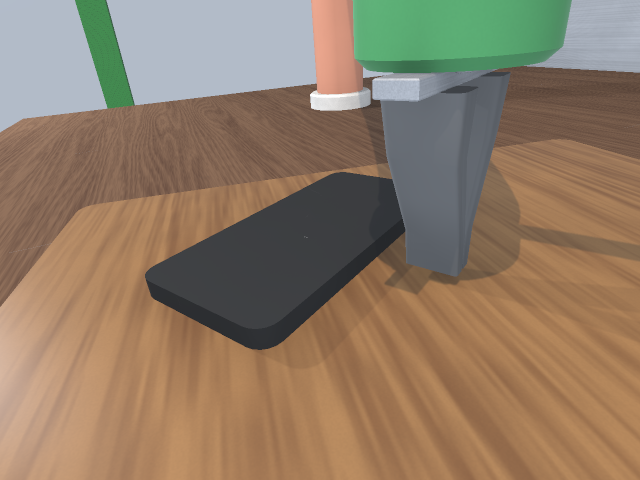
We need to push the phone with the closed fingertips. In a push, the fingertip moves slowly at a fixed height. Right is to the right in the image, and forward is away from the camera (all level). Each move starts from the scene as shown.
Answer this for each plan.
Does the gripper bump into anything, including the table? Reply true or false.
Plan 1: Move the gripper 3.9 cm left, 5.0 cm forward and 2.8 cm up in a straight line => false
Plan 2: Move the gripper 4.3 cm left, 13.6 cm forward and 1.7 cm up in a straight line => true
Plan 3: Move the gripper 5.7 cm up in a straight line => false
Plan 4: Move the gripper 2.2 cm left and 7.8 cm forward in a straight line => true
